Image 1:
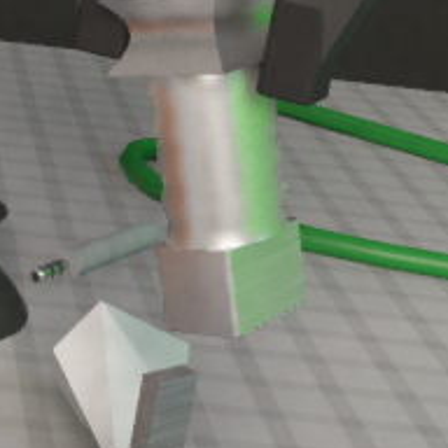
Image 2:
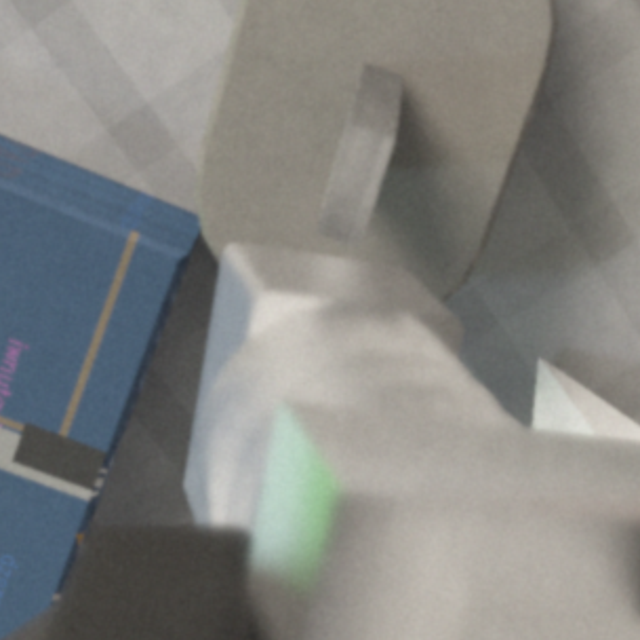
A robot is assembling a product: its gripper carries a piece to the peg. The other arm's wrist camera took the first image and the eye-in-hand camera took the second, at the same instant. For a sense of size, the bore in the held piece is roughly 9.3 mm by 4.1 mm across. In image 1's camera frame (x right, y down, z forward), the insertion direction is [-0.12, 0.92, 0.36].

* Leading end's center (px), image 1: (236, 316)
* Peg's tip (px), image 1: (170, 373)
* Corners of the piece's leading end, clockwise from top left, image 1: (163, 330), (235, 294), (309, 301), (237, 339)
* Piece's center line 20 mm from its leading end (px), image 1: (222, 188)
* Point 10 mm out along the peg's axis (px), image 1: (182, 311)
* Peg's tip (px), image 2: (354, 186)
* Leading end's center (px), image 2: (296, 381)
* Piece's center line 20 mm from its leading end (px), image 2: (360, 484)
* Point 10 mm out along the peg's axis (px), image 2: (346, 227)
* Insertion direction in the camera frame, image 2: [-0.02, -0.43, 0.90]
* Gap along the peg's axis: 7.2 mm
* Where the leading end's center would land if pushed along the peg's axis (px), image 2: (305, 345)
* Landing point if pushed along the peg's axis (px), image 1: (227, 358)

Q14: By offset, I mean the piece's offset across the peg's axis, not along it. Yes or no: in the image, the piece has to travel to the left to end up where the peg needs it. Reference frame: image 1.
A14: Yes

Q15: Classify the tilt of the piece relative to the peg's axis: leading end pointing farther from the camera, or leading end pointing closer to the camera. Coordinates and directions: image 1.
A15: Closer

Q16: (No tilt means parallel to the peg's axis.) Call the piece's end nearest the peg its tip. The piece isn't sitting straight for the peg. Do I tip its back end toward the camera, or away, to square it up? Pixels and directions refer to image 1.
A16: Toward

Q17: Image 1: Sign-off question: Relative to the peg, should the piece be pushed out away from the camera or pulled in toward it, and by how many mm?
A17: In toward the camera, 10.2 mm

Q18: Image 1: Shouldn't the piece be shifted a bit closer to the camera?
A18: Yes

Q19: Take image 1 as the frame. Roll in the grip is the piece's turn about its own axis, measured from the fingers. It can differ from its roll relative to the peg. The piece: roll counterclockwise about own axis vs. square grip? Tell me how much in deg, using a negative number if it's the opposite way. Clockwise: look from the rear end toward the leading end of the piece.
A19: -13

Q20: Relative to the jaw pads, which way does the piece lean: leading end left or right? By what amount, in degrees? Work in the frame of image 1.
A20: 17° right

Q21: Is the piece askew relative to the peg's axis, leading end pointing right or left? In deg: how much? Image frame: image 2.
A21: 15° left

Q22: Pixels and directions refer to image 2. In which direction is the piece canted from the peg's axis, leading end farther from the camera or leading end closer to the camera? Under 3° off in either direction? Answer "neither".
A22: Farther

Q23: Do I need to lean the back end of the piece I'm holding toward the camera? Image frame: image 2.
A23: No.

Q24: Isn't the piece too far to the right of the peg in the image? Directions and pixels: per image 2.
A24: No
